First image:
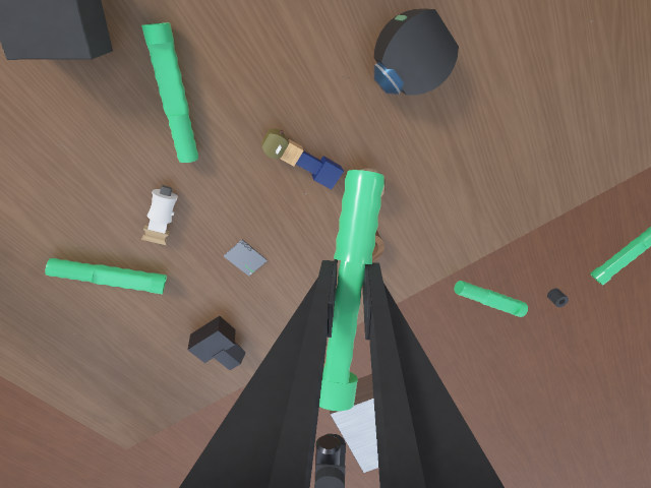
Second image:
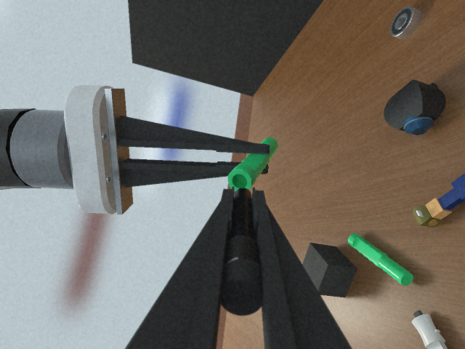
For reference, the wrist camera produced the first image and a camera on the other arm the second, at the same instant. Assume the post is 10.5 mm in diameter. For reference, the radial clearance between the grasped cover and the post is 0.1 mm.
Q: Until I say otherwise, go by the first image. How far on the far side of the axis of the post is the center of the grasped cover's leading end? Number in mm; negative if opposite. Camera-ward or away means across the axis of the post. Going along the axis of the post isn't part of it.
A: -3
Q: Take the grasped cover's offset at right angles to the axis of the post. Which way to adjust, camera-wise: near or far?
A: Far.
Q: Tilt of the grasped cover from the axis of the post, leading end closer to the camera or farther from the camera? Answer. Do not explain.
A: Closer
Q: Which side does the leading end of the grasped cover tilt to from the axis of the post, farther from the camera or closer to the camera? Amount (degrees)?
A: 18° closer
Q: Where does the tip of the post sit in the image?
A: x=328, y=442
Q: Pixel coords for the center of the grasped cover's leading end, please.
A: x=332, y=401
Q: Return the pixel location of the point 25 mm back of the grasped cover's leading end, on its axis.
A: x=341, y=339
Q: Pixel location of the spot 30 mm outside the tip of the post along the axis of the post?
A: x=330, y=382
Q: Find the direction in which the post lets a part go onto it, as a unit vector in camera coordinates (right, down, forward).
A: [-0.03, 0.95, 0.32]
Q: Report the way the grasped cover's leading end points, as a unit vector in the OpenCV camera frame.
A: [-0.14, 0.99, 0.02]
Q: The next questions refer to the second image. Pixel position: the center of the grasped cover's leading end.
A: x=239, y=181
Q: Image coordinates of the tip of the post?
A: x=243, y=195
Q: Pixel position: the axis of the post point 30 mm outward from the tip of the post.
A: x=243, y=179
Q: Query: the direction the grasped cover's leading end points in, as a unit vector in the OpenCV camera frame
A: [-0.34, 0.36, -0.87]
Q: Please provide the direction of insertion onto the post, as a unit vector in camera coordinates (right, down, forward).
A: [-0.04, 0.30, -0.95]
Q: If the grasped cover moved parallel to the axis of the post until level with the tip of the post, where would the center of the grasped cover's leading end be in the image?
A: x=238, y=193
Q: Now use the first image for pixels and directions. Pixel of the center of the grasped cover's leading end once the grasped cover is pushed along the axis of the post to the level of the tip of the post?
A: x=330, y=446
